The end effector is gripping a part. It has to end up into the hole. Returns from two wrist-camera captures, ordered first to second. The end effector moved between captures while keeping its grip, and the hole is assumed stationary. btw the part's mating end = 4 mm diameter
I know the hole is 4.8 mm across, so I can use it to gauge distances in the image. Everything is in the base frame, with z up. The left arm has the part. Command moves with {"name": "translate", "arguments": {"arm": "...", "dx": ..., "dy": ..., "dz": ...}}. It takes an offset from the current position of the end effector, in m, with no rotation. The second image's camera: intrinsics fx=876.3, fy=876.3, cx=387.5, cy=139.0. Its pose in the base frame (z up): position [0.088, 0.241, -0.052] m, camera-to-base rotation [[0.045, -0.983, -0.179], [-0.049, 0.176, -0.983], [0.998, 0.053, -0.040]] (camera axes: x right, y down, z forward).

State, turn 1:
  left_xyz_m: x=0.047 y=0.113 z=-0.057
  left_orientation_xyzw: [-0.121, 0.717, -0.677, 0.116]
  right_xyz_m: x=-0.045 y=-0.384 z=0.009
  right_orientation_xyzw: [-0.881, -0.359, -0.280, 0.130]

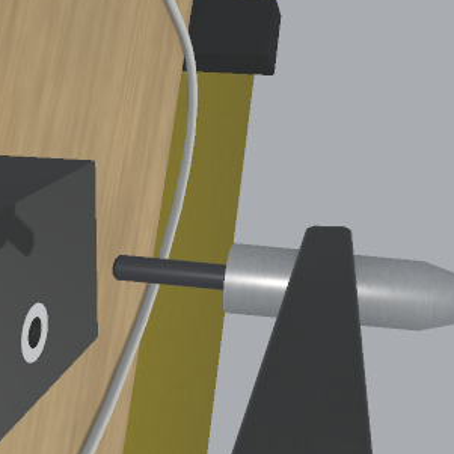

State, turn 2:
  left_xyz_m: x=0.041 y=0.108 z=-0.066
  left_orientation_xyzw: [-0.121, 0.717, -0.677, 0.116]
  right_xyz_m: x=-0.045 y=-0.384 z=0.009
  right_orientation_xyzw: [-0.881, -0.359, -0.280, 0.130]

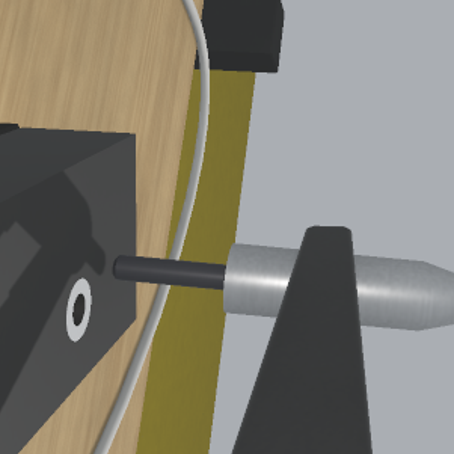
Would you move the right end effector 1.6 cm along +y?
{"name": "translate", "arguments": {"arm": "right", "dx": 0.000, "dy": 0.016, "dz": 0.000}}
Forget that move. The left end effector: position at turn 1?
x=0.047 y=0.113 z=-0.057
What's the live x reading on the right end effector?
-0.045 m
